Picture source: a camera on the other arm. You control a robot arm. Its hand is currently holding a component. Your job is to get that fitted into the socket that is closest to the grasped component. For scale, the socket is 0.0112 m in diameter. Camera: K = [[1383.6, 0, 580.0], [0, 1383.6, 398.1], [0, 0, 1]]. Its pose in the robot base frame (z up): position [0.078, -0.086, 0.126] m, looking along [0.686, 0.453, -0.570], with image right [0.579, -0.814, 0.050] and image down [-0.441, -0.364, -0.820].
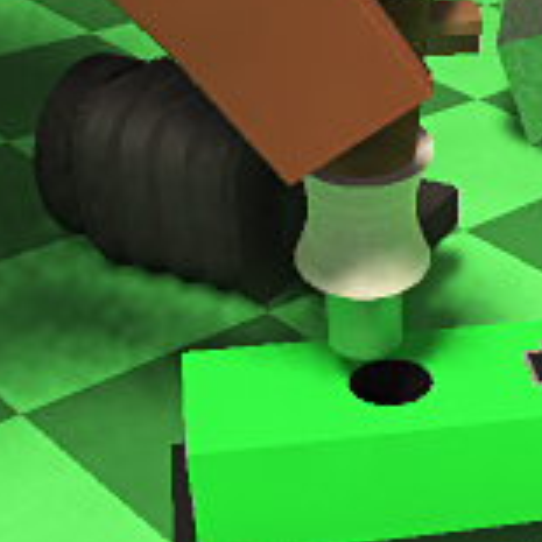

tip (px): (364, 335)
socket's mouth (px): (390, 381)
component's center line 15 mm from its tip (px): (362, 243)
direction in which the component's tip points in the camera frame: [-0.09, 0.72, 0.69]
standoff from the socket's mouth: 7 mm
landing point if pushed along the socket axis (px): (366, 381)
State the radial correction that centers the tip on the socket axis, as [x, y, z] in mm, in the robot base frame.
[2.0, -2.5, 0.0]
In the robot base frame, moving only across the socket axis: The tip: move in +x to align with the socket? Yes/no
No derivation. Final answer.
yes
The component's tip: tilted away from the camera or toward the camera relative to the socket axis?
away
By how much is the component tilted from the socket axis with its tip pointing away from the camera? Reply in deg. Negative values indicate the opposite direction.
9
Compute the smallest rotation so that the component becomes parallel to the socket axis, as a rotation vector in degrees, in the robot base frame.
[-7, 6, 0]
